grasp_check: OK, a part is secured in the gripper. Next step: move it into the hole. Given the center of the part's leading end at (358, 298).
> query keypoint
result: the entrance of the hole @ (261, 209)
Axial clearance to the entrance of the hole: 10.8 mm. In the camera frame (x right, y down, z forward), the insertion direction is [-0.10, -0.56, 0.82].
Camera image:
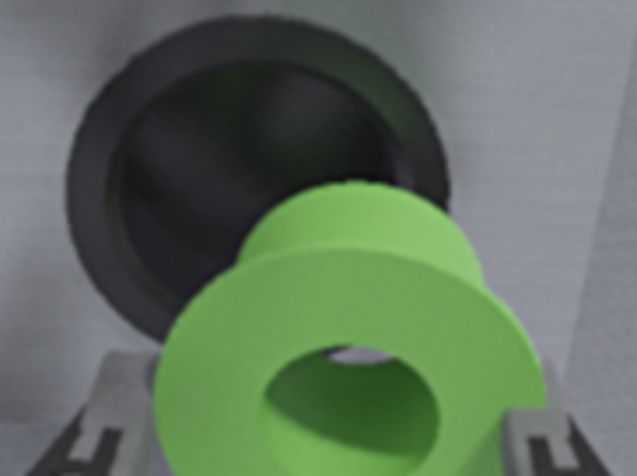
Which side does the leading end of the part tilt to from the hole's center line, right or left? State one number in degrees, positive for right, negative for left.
8
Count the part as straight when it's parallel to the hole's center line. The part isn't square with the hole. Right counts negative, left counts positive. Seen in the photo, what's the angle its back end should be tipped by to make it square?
-8°
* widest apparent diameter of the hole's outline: 281 px
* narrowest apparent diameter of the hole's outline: 253 px
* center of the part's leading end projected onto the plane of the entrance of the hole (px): (351, 261)
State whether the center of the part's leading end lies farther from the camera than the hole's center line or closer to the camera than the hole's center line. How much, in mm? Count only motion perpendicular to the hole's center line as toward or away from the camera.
farther, 10 mm
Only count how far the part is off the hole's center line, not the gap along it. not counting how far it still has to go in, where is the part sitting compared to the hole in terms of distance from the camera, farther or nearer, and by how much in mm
farther, 10 mm
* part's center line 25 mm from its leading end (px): (350, 402)
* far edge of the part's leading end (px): (369, 398)
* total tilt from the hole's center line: 8 degrees
